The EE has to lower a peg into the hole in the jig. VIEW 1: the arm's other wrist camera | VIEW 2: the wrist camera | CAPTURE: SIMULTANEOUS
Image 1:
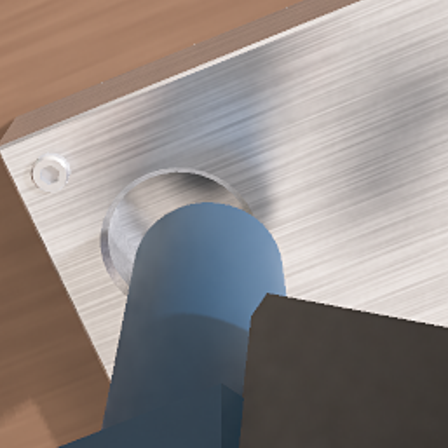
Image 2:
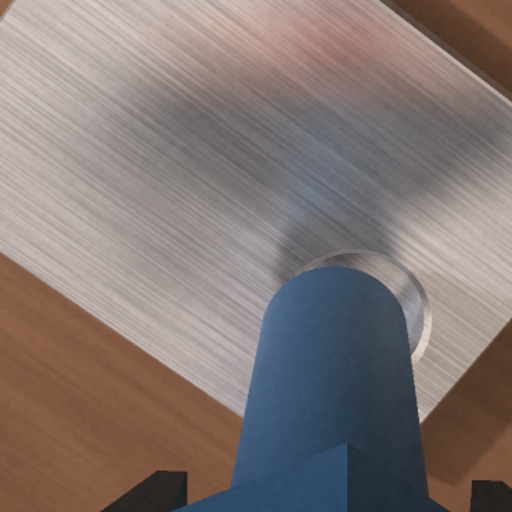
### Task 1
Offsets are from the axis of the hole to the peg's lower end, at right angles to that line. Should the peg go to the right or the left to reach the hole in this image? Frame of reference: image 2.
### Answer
The right
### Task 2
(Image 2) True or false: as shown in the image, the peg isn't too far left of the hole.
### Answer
False
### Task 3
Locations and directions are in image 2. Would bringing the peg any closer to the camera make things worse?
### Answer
Yes
